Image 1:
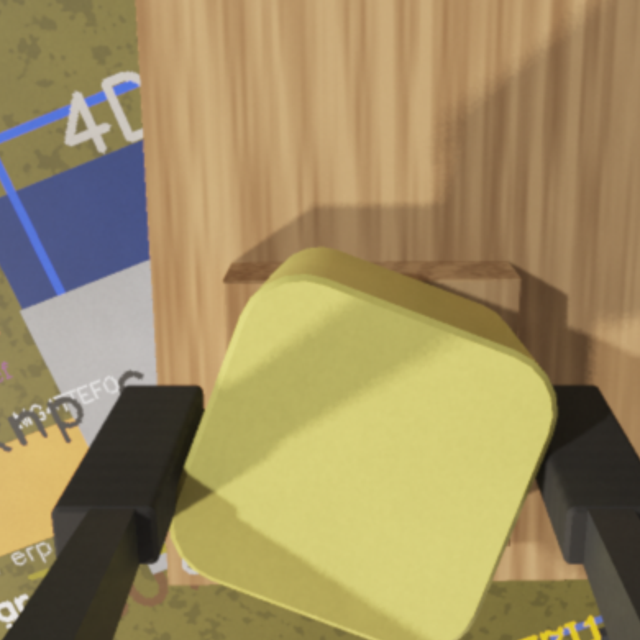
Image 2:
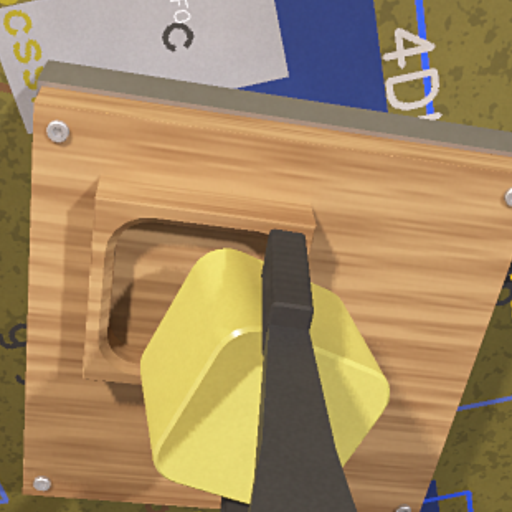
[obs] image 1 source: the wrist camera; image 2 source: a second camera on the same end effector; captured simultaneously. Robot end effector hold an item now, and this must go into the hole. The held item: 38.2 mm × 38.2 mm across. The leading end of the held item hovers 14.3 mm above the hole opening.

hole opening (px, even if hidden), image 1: [372, 420]
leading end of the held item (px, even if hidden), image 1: [365, 393]
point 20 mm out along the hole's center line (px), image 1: [376, 477]
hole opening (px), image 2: [194, 306]
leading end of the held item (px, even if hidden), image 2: [243, 339]
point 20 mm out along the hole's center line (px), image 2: [193, 354]
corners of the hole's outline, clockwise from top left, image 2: [116, 221], [290, 243], [261, 381], [104, 365]
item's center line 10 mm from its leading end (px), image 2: [251, 364]
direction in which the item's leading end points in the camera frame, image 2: [-0.22, -0.52, 0.83]
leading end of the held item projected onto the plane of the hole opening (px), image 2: [240, 306]
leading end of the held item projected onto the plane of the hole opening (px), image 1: [362, 360]
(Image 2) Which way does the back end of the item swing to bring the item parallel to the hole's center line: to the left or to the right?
left
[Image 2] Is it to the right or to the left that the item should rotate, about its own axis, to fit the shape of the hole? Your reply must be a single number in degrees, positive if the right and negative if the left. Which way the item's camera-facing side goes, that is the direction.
-21
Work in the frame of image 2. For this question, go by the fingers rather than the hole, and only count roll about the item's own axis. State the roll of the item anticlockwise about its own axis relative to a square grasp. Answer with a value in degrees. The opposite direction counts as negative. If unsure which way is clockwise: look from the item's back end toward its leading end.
-21
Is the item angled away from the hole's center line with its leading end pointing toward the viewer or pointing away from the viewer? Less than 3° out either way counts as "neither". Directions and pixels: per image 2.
neither
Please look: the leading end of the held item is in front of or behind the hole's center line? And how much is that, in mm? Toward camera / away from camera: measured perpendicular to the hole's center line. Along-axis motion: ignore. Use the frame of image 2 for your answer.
0.3 mm behind
